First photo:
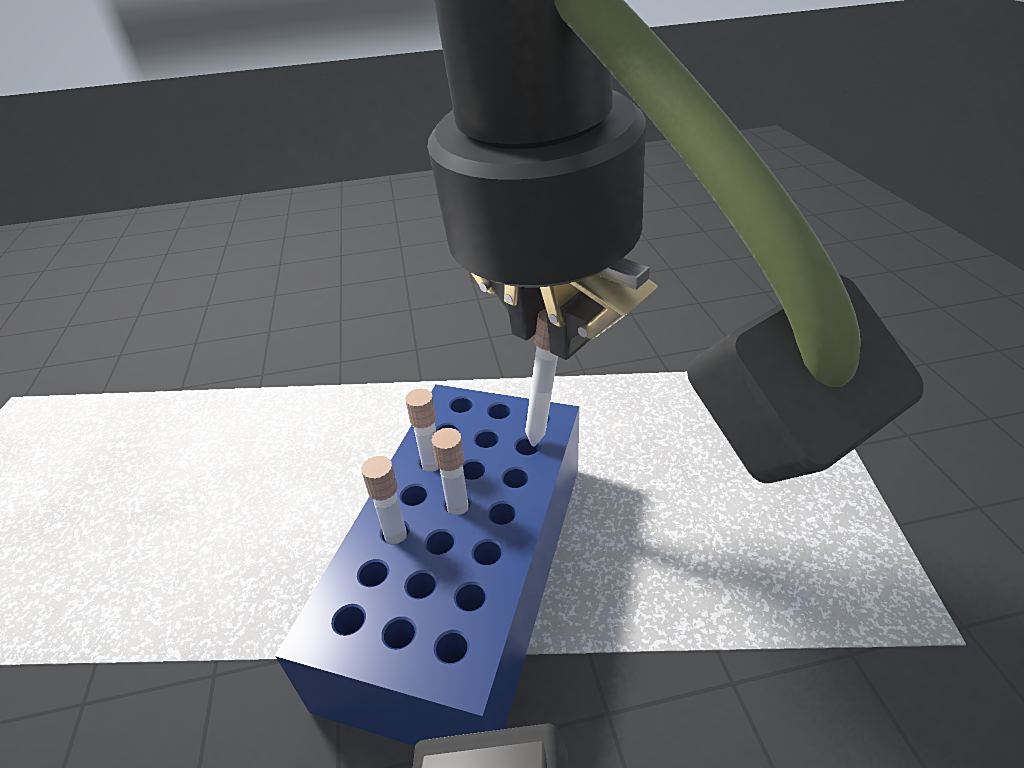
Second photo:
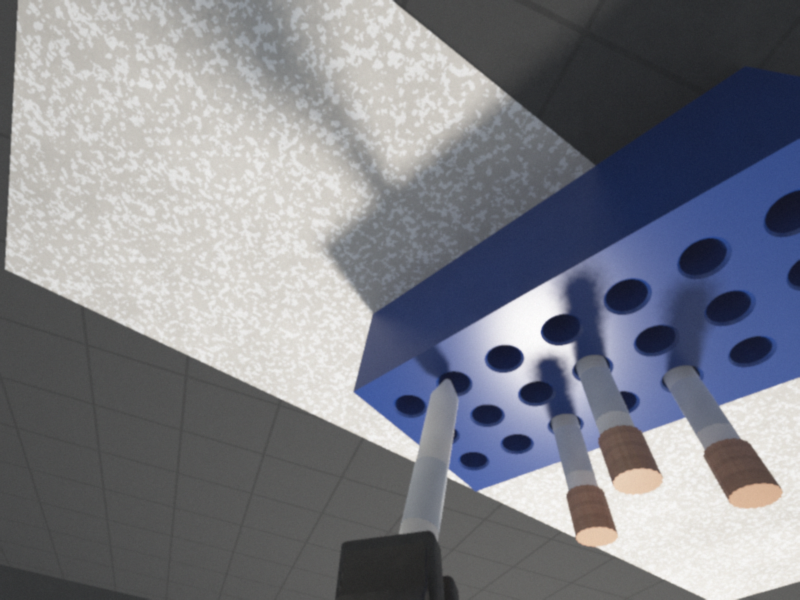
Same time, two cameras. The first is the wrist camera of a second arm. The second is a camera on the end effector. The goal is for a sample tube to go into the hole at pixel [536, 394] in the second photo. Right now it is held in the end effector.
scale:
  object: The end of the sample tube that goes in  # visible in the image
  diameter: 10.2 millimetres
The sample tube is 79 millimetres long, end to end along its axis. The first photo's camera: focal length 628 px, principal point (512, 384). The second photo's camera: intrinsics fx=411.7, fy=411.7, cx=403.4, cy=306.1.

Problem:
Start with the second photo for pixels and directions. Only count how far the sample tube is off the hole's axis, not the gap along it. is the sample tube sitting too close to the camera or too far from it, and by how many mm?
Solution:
too close to the camera, 10.7 mm

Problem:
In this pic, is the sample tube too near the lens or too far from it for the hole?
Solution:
Too near

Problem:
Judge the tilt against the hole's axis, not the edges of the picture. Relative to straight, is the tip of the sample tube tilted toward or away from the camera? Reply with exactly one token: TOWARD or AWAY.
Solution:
AWAY

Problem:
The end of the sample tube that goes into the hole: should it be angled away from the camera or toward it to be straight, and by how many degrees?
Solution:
Toward the camera, 4.6°

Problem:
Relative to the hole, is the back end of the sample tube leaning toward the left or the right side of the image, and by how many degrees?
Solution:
Toward the left side, 6.6 degrees

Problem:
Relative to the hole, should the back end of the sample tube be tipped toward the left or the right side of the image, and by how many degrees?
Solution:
Toward the right side, 6.6 degrees

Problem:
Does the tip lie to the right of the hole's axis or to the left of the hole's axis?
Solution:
left

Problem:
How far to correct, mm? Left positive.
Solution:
-32.7 mm
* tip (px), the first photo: (533, 444)
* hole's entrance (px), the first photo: (472, 469)
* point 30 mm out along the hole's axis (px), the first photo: (466, 425)
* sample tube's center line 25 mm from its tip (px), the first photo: (538, 408)
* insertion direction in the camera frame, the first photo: [0.05, 0.77, 0.64]
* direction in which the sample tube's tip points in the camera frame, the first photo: [-0.08, 0.78, 0.62]
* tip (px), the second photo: (447, 381)
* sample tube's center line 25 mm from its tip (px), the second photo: (438, 432)
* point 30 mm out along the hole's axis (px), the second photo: (552, 463)
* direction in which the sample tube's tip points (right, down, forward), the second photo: [0.21, -0.53, 0.82]
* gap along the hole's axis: 0.3 mm
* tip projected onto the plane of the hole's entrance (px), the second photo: (447, 381)
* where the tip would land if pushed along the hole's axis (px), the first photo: (533, 445)

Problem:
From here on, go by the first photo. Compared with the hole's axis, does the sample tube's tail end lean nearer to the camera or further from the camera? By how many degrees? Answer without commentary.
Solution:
0.8° further

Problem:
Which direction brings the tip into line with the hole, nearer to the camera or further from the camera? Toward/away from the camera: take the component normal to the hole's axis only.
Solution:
nearer

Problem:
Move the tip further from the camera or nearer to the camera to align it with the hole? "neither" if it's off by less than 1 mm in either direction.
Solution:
nearer
